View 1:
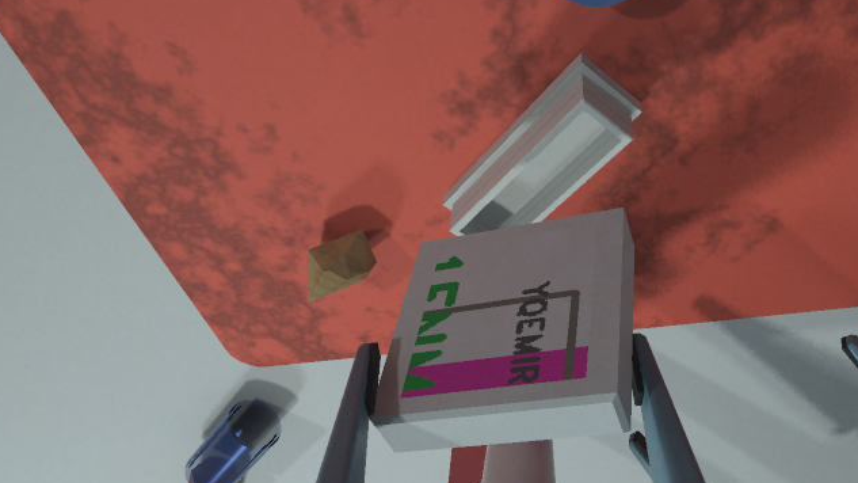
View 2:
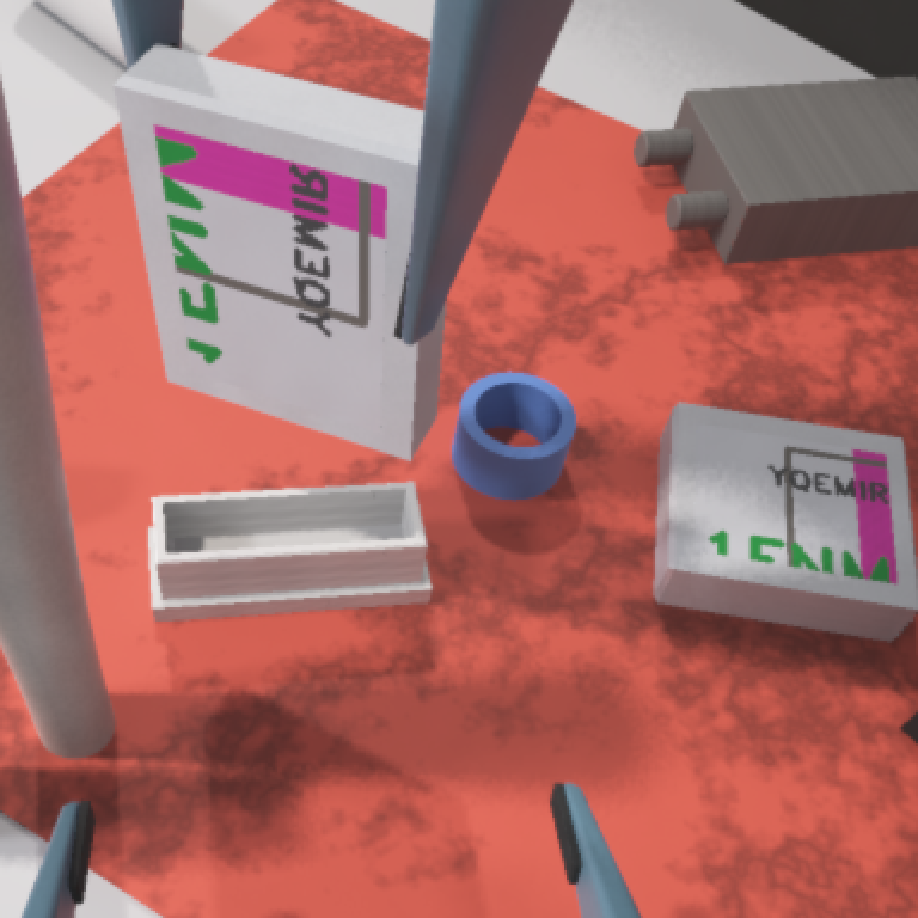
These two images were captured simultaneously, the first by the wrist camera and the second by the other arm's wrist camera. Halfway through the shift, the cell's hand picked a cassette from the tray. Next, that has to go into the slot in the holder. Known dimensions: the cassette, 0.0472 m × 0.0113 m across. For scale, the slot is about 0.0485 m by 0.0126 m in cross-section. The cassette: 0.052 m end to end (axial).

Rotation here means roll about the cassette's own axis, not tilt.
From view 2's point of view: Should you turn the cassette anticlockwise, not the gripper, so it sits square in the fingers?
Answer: no
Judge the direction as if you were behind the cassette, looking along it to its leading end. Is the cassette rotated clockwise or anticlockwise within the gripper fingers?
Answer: anticlockwise
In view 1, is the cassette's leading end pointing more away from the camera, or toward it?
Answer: away
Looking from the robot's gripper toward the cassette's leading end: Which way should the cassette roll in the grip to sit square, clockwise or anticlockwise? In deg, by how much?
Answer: 18° clockwise
